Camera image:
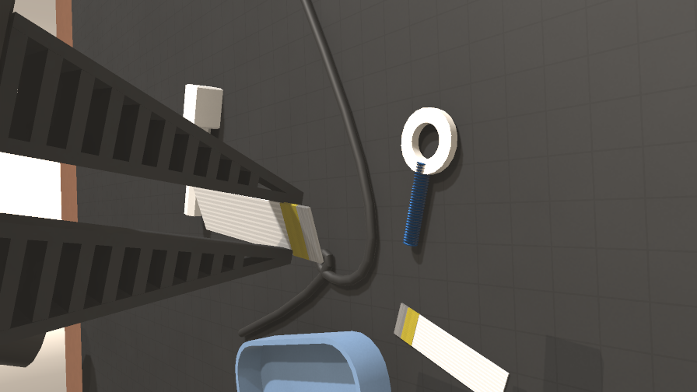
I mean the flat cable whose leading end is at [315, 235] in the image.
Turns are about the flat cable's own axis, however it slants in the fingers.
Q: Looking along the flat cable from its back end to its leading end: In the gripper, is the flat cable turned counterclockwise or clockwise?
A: clockwise
